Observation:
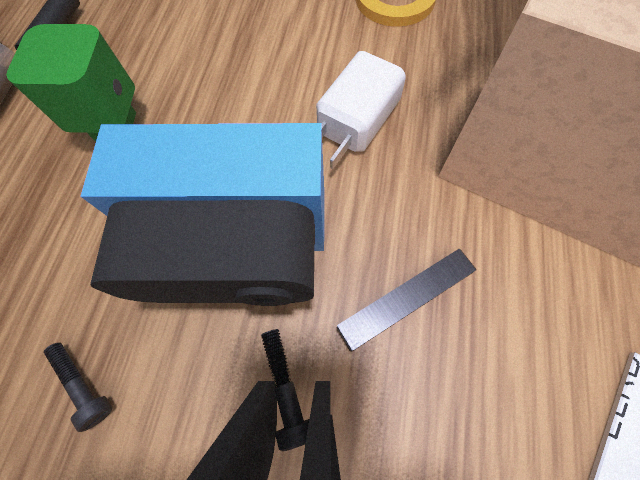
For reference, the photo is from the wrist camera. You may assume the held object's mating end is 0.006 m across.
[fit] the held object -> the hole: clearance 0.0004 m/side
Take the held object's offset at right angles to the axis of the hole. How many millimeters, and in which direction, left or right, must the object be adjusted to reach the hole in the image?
2.2 mm, left

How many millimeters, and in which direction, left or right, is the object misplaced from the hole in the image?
2.2 mm, right

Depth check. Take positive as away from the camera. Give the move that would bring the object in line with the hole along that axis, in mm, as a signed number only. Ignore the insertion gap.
-2.4

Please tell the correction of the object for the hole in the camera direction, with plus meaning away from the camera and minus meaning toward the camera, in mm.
-2.4 mm

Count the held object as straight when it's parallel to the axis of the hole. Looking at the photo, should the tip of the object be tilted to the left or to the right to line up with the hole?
To the right.
